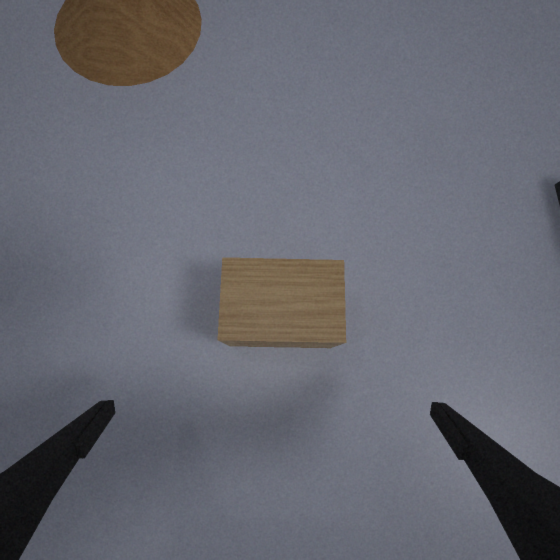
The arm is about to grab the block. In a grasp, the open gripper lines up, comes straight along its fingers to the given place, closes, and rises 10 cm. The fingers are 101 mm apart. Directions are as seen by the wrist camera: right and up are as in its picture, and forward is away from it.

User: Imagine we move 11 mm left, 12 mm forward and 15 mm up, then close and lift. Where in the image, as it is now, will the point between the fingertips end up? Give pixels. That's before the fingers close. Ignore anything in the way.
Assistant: [243, 352]

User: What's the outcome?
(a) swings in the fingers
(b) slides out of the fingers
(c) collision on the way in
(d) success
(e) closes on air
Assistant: e
